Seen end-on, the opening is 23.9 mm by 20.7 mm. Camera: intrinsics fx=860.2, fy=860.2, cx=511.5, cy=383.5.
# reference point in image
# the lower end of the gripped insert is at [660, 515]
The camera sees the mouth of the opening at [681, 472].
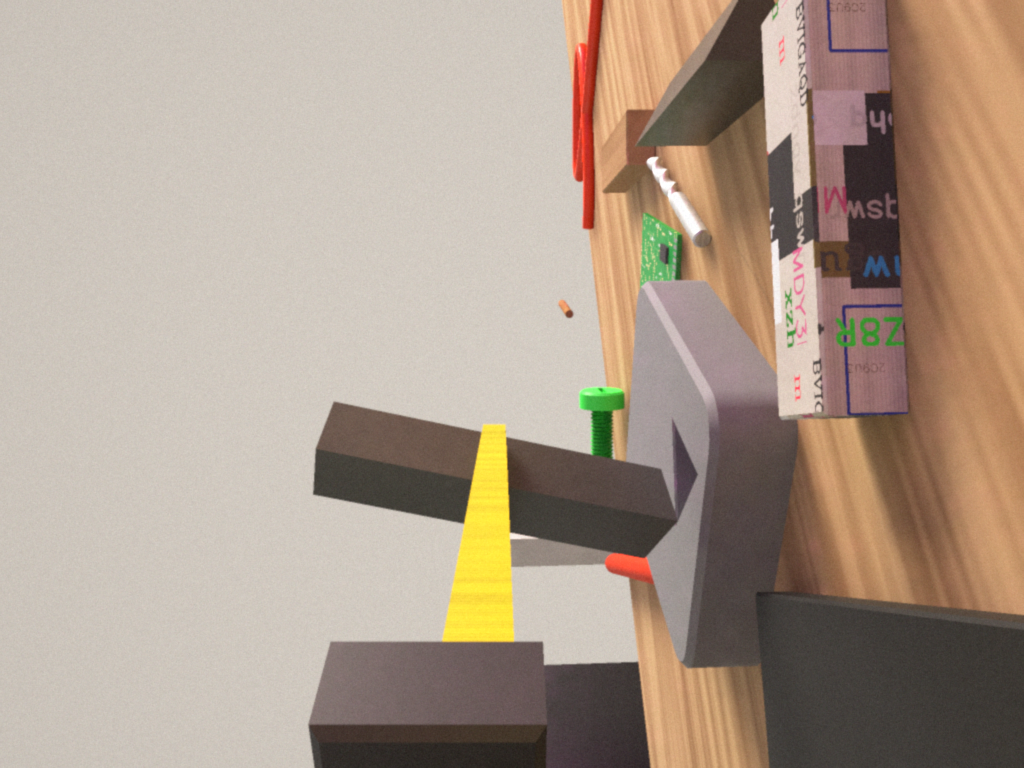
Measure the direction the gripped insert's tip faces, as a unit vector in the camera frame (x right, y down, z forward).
[0.97, 0.21, 0.11]

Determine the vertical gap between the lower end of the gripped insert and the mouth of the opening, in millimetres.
8.2 mm

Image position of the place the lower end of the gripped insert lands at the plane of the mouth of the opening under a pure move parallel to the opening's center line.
[700, 514]

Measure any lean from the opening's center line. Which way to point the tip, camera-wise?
Toward the camera.

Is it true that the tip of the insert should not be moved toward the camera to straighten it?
No

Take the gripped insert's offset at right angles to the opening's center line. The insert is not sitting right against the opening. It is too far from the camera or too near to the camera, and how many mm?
Too near to the camera, by 14.8 mm.

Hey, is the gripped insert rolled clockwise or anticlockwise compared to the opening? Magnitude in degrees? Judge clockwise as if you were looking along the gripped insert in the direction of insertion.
0.0 deg

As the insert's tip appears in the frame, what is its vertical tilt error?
Tip tilted down

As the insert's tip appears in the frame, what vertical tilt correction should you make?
Tip tilted up

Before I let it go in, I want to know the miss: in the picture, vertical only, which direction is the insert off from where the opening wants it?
Down

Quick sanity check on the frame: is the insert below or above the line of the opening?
Below

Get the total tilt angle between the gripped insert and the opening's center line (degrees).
13.8 deg

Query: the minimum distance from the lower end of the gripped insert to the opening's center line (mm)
17.4 mm
